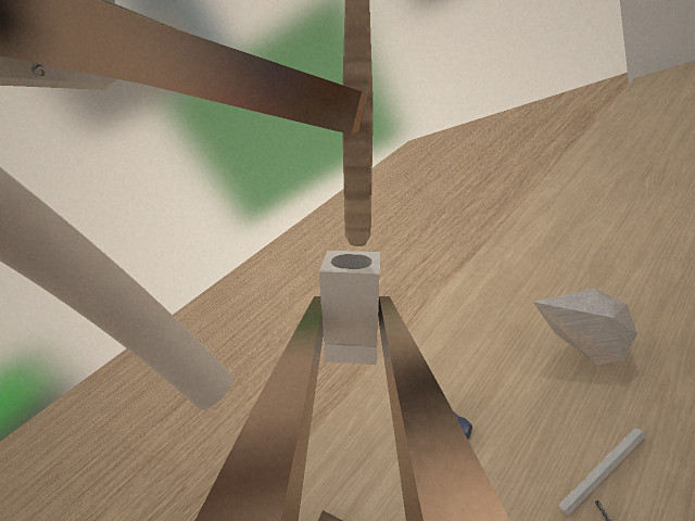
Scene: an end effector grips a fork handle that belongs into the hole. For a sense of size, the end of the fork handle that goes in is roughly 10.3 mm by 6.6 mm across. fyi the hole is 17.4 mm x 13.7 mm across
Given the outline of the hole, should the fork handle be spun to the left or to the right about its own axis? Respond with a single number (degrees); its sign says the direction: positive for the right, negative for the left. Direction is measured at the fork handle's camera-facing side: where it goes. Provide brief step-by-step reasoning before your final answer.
Across its leading end, its midline runs from [350, 243] to [365, 244]
Matched to the hole, that would run from [350, 243] to [365, 244]
So it's rolled about 0°
=> 0

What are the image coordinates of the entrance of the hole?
[351, 261]

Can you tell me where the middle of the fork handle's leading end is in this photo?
[357, 244]

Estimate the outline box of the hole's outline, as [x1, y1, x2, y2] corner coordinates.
[330, 254, 372, 269]

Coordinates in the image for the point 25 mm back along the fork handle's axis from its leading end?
[357, 180]

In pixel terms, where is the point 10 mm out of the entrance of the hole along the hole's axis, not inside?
[351, 239]

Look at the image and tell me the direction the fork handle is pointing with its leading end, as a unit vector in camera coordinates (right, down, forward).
[0.02, 0.89, 0.45]

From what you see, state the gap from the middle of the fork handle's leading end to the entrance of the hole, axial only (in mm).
9.2 mm

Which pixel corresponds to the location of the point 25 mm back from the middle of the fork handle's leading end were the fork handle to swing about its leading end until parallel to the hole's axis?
[357, 180]

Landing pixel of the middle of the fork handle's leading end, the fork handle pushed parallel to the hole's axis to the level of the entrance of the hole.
[357, 264]
